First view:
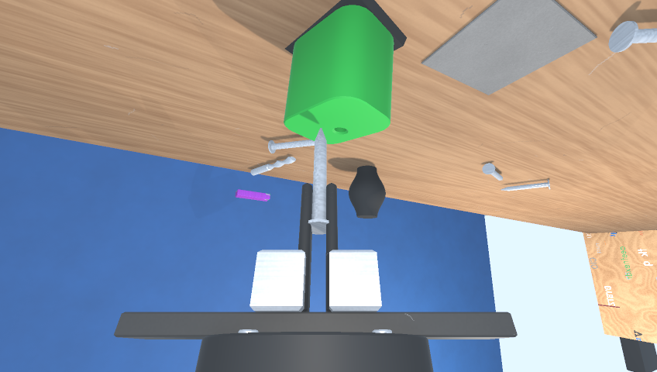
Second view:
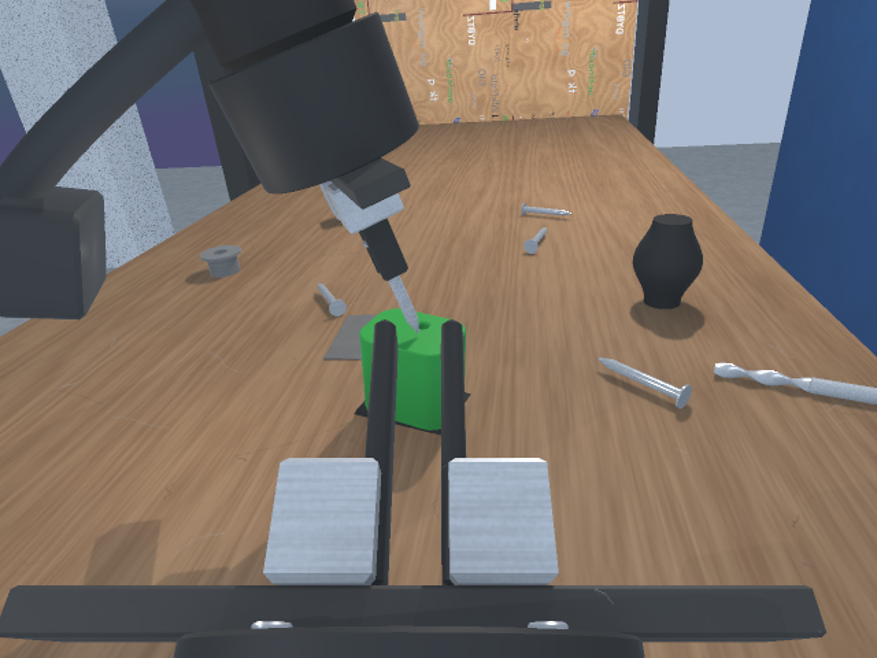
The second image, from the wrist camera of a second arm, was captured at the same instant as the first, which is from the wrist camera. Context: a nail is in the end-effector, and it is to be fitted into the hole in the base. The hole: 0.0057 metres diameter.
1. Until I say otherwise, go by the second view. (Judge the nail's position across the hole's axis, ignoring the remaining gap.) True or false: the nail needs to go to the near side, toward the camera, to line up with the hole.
False
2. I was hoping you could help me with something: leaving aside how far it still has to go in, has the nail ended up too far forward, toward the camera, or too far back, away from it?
forward
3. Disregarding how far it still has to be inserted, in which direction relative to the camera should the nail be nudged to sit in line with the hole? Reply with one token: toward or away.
away
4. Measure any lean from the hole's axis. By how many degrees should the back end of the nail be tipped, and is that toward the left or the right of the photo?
20°, toward the right.
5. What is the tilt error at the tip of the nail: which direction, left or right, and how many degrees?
Right, 20°
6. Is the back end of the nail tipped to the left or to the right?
left
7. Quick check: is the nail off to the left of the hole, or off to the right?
It's off to the left.
